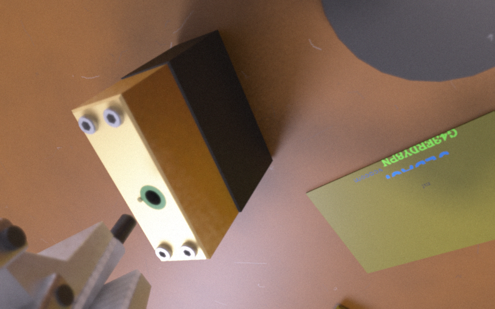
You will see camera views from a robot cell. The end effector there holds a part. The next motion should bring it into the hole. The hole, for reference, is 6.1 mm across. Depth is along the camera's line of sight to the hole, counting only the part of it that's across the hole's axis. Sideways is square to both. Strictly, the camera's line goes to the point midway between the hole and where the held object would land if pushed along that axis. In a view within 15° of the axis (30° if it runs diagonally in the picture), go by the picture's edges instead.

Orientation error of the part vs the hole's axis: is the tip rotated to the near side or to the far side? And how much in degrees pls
near side, 2 degrees

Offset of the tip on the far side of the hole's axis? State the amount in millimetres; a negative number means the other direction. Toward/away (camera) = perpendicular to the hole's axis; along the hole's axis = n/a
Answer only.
2.3

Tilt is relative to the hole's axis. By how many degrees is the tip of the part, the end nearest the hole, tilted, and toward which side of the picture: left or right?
7° to the left

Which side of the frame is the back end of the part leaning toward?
Right
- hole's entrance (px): (153, 197)
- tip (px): (130, 218)
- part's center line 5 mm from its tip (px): (121, 230)
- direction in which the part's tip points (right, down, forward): [0.30, -0.60, 0.74]
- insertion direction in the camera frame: [0.36, -0.50, 0.78]
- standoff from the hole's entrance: 10.3 mm
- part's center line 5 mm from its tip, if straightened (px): (120, 228)
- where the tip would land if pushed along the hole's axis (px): (148, 199)
